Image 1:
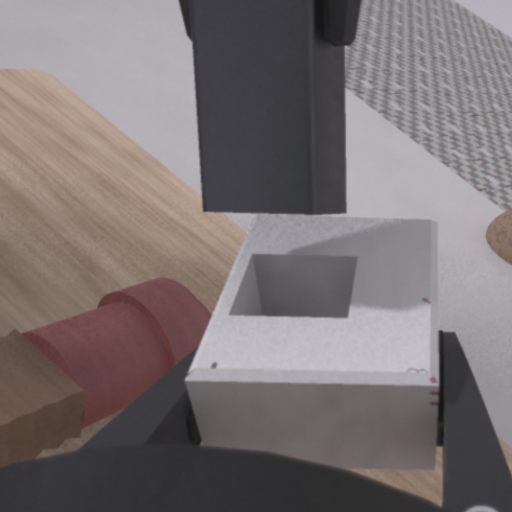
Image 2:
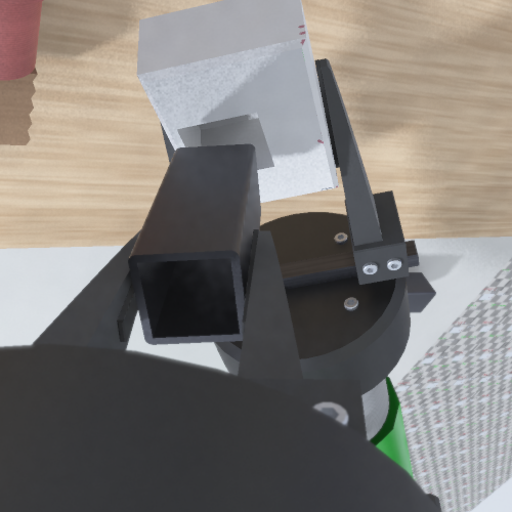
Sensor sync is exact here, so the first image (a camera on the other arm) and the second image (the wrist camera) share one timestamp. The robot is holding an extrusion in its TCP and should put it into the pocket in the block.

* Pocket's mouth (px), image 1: (297,284)
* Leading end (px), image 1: (279,212)
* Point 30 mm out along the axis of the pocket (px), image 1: (277,125)
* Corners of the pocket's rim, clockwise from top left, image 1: (252,253), (358,256), (348,318), (228,315)
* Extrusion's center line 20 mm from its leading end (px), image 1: (274,92)
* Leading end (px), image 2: (219,183)
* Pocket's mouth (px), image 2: (227,148)
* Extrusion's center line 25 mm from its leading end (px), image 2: (207,229)
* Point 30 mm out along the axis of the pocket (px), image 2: (232,239)
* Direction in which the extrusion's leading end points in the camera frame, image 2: [0.00, -0.51, 0.86]
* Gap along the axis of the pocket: 13 mm
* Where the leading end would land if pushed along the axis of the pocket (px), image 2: (217,144)
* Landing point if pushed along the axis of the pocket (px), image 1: (287,276)
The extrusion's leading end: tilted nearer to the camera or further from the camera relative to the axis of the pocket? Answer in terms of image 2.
Further
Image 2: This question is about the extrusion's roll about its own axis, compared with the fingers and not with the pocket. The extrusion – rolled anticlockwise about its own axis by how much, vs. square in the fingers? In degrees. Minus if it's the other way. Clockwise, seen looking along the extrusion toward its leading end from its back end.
4
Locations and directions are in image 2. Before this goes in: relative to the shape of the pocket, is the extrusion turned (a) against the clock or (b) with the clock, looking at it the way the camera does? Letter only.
b
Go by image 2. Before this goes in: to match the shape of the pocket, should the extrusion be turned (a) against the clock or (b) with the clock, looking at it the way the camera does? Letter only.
a
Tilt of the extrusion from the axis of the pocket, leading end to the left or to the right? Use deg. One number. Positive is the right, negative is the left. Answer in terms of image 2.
6
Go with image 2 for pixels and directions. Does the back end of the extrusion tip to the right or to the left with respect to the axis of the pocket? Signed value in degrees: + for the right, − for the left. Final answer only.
-6
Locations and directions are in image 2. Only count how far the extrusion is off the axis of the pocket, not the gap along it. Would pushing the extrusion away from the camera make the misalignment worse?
No
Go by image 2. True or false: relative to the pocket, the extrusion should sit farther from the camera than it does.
True
